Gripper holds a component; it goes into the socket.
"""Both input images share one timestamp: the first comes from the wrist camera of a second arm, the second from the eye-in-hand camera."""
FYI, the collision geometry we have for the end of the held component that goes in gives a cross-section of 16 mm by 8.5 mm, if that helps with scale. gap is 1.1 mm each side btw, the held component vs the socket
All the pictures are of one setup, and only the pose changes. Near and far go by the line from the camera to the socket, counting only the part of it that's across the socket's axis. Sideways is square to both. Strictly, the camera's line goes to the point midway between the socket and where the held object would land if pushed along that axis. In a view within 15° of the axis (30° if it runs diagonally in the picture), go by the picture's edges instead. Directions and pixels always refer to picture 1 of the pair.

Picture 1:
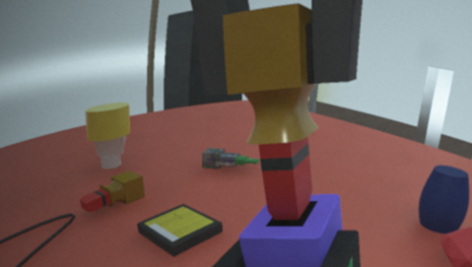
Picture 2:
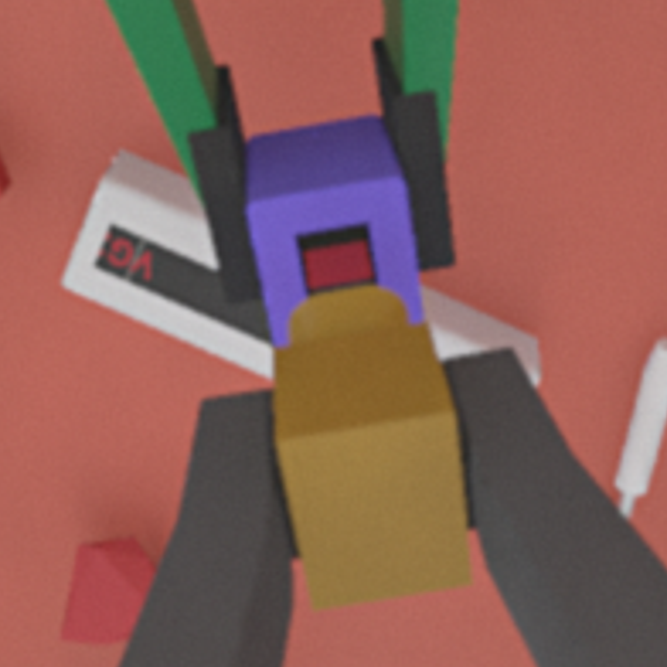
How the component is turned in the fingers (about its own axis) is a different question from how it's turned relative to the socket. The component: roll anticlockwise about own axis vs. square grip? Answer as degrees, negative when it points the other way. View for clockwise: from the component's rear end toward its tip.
0.0

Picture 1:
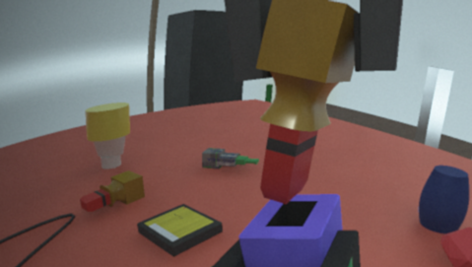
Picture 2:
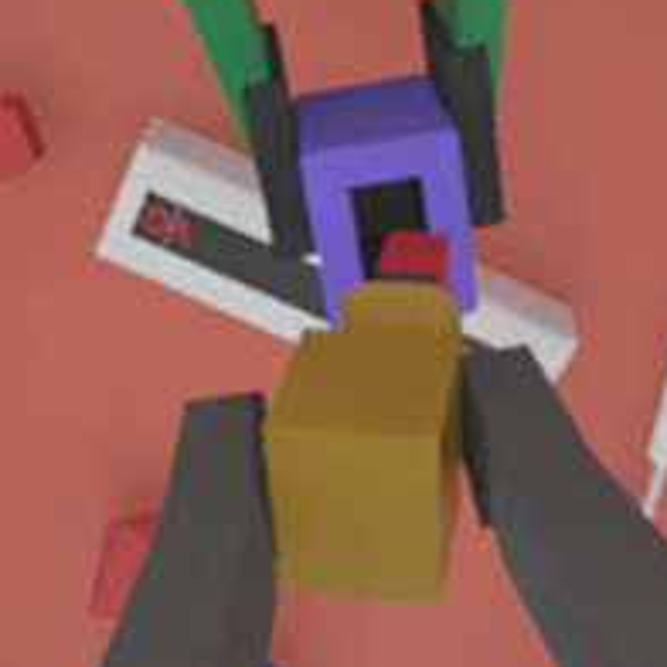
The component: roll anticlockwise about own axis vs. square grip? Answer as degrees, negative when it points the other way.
-4.9

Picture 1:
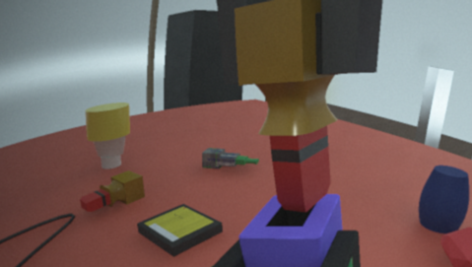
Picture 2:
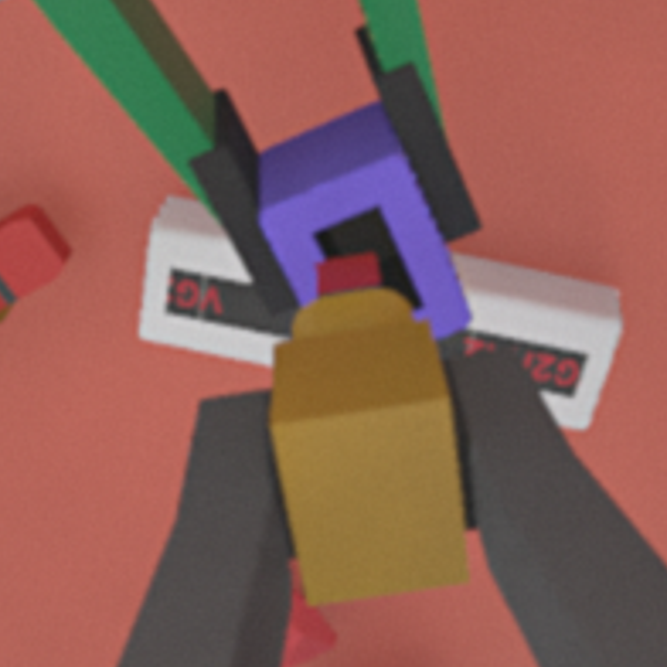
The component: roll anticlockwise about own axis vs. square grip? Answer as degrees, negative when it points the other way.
0.0

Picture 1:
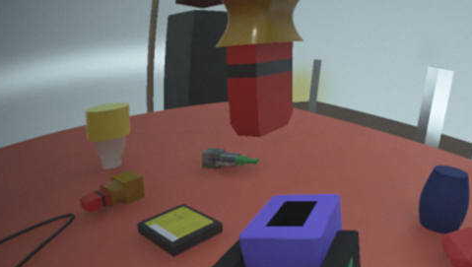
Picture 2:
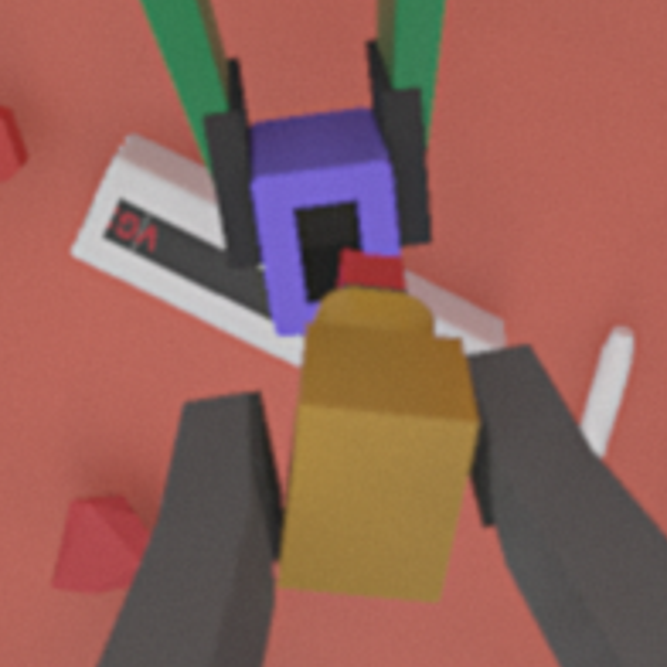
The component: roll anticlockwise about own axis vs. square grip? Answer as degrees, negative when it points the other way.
-15.5

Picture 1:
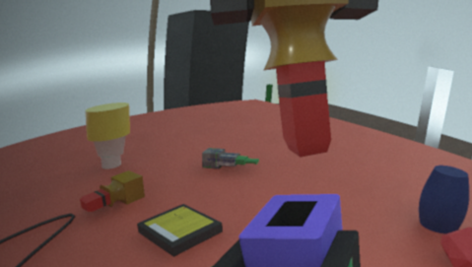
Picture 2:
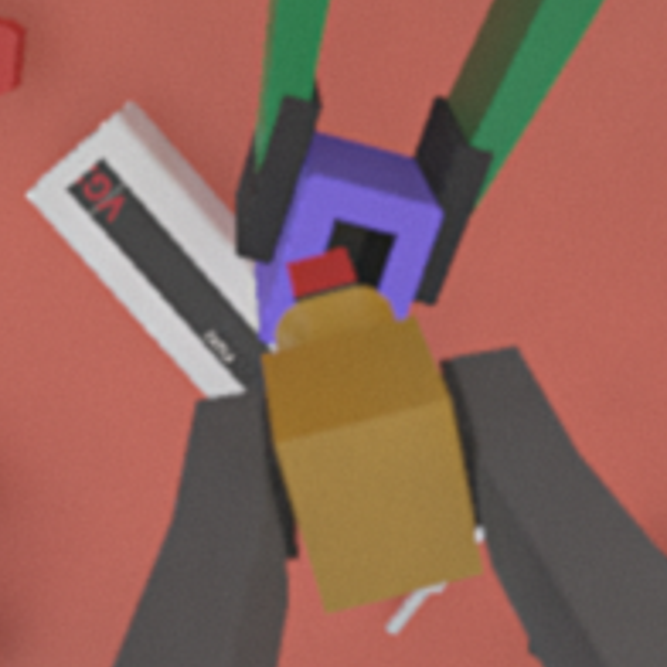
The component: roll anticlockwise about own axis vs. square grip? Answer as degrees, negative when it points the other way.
3.8
